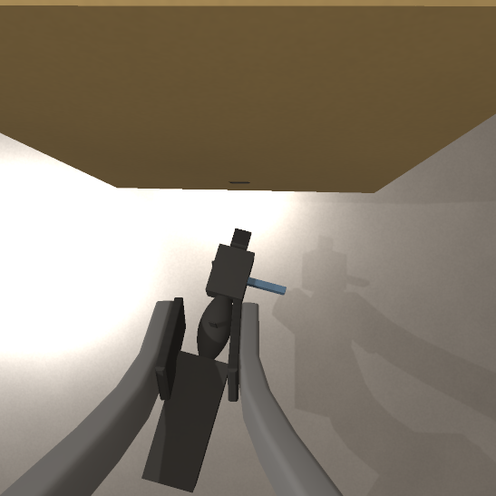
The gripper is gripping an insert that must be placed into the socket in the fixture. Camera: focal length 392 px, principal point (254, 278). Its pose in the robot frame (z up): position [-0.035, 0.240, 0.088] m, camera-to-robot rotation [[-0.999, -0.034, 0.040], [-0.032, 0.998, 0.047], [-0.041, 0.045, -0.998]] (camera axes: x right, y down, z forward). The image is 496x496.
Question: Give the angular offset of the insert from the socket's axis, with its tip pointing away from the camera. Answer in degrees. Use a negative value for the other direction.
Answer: 17.7
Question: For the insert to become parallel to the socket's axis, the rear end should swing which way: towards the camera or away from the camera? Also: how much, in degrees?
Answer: 17.7° away
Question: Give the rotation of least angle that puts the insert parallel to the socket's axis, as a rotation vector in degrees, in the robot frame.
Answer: [-18, 0, 13]
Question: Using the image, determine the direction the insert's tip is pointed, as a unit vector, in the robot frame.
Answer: [-0.21, -0.93, -0.31]
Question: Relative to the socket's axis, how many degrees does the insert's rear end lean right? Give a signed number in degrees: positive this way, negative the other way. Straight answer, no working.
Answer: -14.0
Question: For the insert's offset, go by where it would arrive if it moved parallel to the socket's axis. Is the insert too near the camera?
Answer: No
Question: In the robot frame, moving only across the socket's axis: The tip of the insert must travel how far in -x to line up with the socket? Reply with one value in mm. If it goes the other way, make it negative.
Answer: -1.0
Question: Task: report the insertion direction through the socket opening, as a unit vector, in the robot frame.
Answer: [0.01, -1.00, 0.00]
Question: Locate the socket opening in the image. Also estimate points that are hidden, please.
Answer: (239, 182)
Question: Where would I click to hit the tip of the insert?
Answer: (243, 231)
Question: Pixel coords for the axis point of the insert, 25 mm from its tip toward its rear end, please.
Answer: (215, 327)
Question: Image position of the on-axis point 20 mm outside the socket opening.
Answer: (237, 266)
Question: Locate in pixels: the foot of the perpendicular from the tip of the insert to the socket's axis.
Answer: (238, 229)
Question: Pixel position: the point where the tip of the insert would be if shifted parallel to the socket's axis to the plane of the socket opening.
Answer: (244, 185)
